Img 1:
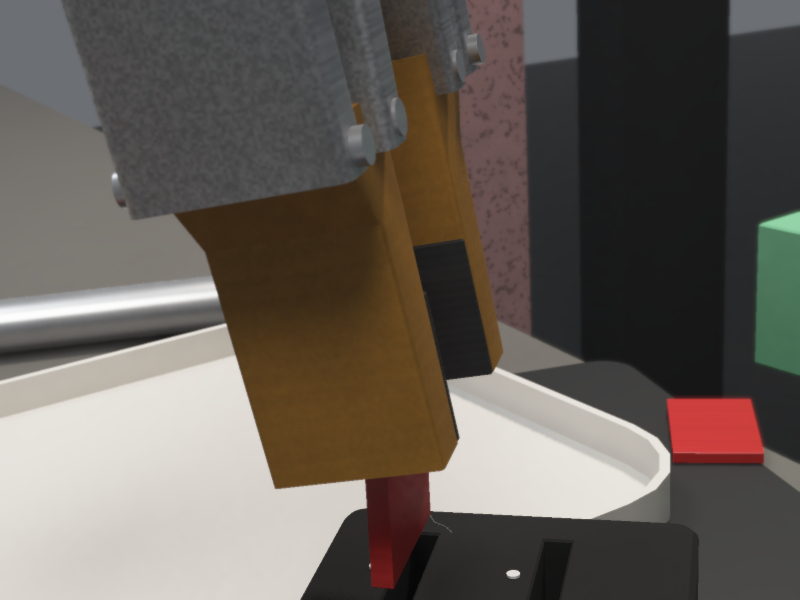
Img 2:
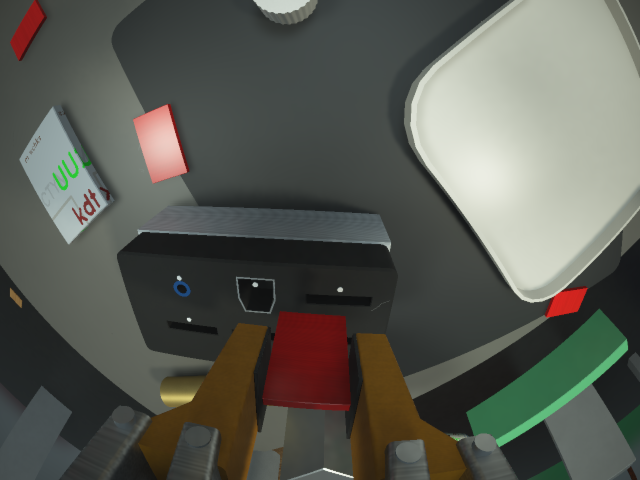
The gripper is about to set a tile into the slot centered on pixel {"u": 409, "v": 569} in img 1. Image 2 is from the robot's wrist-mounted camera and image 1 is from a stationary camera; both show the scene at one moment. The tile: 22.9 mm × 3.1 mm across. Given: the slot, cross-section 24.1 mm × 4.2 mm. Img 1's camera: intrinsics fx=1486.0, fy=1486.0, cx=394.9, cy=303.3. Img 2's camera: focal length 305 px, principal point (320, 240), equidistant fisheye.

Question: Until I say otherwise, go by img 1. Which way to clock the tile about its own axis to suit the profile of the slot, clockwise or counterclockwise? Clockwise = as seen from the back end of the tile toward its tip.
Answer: Counterclockwise
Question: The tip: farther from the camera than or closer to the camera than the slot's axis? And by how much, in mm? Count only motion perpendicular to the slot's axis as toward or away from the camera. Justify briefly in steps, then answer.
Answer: Img 1: tip at (402, 549), slot at (409, 569)
Img 2: tip at (312, 316), slot at (339, 300)
Let g be the gap along the axis, d the offset away from img 1's camera, and s the offset to the right in img 1
s ≈ -0.8 mm
In img 1 it looks 2.8 mm out along the axis: 0.88 g + 0.47 d = 2.8
In img 2 it looks -9.5 mm across the axis (right is positive): 0.99 d + 0.12 s = -9.5
Solving: g = 8.3 mm, d = -9.5 mm
Answer: 9.5 mm closer
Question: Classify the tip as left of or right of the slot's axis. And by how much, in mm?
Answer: 0.8 mm left
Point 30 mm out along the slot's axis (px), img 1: (399, 383)
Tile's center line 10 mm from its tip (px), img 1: (399, 485)
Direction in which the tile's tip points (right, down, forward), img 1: [0.05, 0.95, 0.31]
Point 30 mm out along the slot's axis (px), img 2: (341, 361)
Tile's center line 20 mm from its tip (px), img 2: (309, 358)
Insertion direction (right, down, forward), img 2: [0.02, -0.43, 0.90]
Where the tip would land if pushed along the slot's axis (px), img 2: (313, 302)
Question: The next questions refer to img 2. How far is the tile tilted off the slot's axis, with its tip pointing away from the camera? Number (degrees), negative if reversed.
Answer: 0
